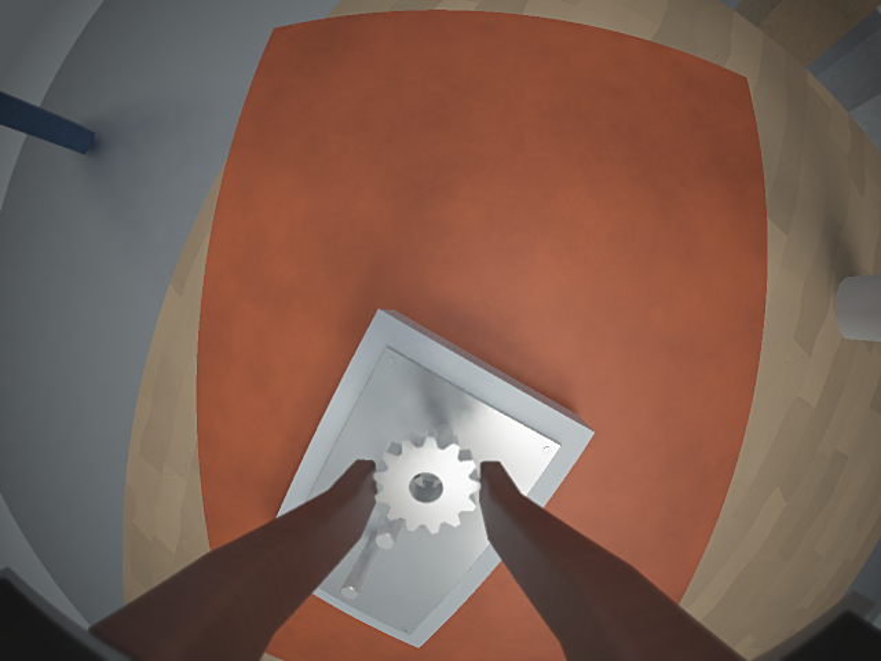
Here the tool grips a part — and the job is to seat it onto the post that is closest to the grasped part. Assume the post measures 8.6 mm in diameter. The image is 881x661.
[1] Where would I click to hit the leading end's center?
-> x=427, y=473

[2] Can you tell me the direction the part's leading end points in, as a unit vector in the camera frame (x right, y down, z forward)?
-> [0.00, 0.03, 1.00]

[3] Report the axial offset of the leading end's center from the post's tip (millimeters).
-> 2.3 mm

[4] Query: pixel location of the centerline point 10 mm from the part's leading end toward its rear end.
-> x=426, y=484

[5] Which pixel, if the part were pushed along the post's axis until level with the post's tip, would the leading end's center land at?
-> x=428, y=471

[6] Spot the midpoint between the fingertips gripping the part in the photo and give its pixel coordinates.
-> x=427, y=483

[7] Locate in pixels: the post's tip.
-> x=430, y=471
